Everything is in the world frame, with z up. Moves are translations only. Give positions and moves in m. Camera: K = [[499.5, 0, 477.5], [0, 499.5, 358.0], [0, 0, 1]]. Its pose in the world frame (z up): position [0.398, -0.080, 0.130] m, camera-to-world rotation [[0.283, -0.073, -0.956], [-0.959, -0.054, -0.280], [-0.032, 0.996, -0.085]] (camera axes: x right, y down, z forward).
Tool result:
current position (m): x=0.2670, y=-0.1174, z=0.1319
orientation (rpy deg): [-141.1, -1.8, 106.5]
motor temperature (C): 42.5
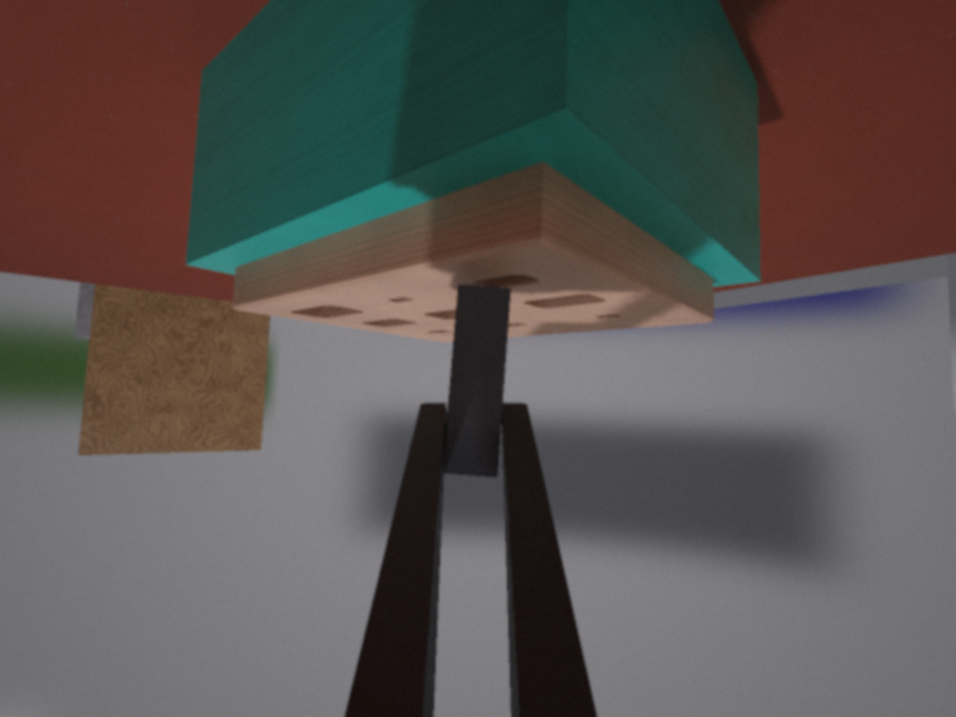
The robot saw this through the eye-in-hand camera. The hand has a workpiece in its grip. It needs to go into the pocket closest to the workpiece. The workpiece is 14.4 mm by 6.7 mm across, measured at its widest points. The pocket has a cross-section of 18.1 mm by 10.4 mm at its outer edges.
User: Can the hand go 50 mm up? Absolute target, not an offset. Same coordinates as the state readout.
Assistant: x=0.2670, y=-0.1174, z=0.1819
